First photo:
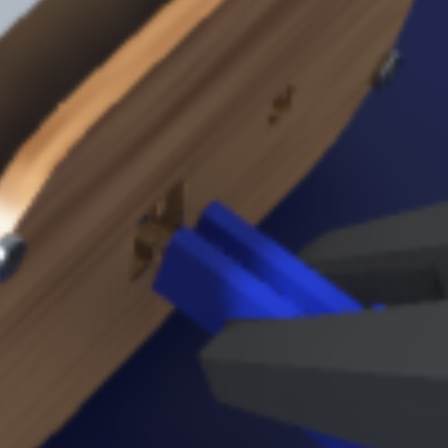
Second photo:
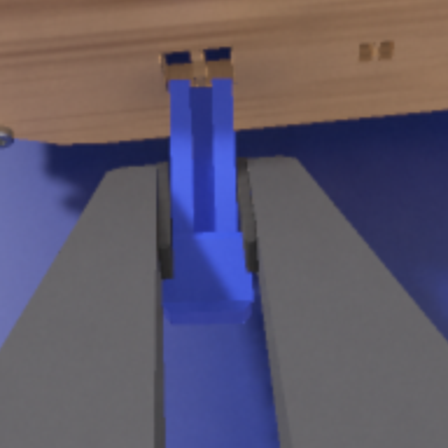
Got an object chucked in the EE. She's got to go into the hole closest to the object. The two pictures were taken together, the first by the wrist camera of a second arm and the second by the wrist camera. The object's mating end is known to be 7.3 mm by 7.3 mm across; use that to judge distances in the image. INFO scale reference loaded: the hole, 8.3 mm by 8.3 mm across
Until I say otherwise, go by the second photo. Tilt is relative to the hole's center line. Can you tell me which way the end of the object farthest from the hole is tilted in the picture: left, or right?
Left
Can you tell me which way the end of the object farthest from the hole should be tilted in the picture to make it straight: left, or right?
Right
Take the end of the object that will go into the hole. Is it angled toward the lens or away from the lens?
Toward the lens
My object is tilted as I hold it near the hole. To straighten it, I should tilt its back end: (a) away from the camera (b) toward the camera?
b
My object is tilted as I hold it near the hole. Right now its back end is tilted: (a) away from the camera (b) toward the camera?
a
